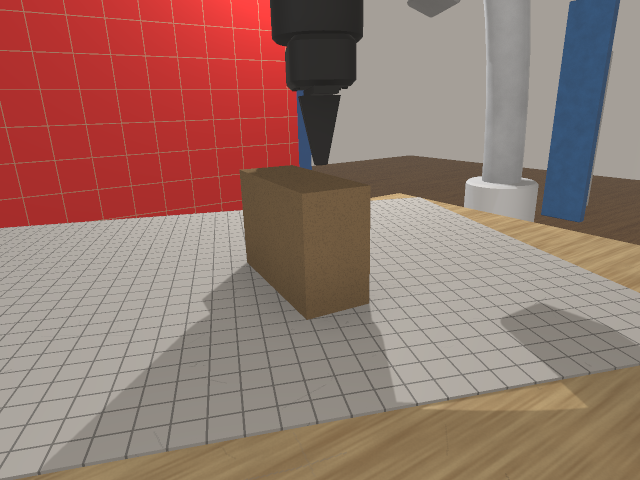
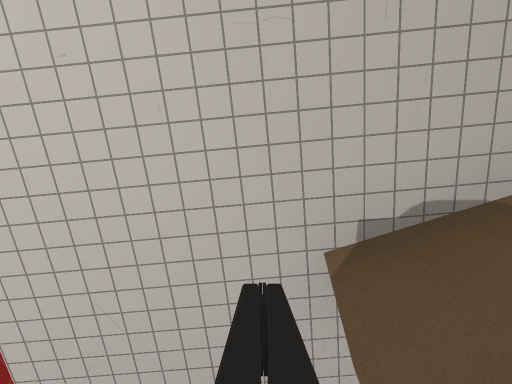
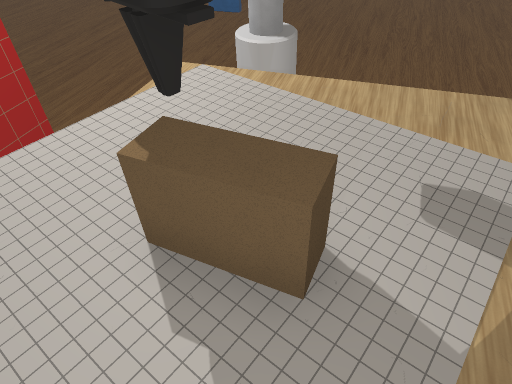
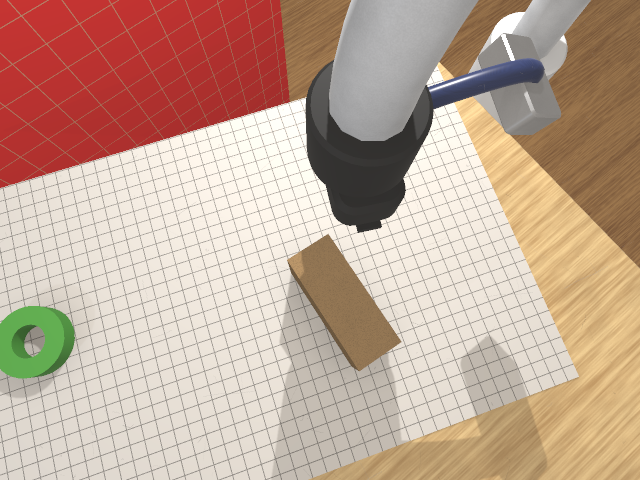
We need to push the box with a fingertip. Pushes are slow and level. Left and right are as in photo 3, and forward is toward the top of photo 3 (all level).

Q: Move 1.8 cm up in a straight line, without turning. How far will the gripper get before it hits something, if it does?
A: All the way
